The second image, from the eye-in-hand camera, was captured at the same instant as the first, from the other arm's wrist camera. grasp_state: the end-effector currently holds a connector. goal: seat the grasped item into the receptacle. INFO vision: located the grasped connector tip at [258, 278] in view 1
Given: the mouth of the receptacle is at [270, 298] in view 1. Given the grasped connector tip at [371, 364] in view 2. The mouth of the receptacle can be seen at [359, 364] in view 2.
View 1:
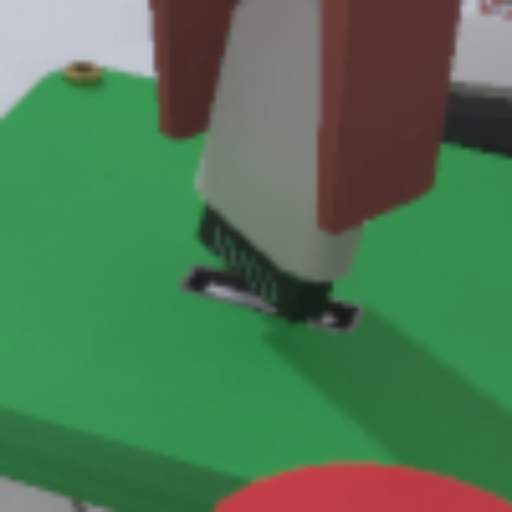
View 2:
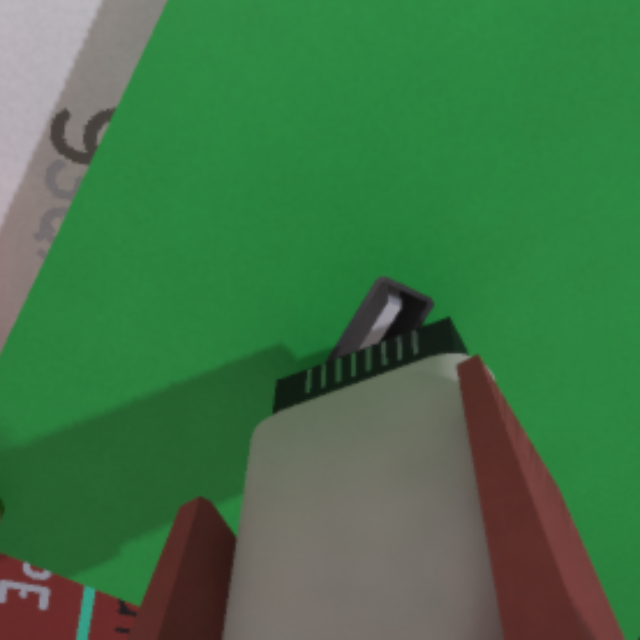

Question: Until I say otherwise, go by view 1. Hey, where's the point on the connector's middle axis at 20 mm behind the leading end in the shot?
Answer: [294, 134]

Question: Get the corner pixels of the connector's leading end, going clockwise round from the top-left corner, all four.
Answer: [195, 240], [228, 234], [323, 319], [289, 326]

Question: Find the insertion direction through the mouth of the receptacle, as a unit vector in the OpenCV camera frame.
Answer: [-0.03, 0.81, 0.59]

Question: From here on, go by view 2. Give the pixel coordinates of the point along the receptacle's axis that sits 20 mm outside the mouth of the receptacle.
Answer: [358, 501]

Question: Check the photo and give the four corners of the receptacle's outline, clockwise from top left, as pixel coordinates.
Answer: [382, 280], [429, 302], [338, 443], [293, 423]

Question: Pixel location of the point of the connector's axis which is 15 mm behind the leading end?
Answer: [373, 476]

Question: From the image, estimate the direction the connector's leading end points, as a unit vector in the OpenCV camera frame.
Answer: [-0.01, -0.42, 0.91]

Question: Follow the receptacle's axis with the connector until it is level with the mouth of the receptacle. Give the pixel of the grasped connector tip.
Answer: [371, 352]

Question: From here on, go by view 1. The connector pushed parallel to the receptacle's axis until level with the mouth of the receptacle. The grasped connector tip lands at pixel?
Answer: [256, 292]

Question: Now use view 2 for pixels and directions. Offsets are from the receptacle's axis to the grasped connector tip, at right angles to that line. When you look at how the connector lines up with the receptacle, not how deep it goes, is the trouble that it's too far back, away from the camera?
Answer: No

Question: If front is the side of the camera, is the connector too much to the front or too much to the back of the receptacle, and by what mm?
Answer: Too much to the front, 1.6 mm.

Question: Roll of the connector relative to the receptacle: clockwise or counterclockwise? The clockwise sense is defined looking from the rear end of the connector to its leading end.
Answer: clockwise

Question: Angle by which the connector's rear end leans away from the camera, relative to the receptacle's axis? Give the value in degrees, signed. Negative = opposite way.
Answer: 6

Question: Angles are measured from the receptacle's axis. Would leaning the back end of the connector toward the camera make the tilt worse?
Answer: No

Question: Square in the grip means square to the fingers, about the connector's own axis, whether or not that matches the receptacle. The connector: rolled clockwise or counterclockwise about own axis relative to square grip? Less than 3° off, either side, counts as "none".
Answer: clockwise

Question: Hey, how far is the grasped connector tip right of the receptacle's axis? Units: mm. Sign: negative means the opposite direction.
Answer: 1.3

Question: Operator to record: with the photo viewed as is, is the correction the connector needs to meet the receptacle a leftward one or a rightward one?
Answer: Leftward

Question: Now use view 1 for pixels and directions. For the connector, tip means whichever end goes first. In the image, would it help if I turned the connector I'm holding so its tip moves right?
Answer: Yes

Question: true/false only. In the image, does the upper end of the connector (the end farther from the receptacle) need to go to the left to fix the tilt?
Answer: true
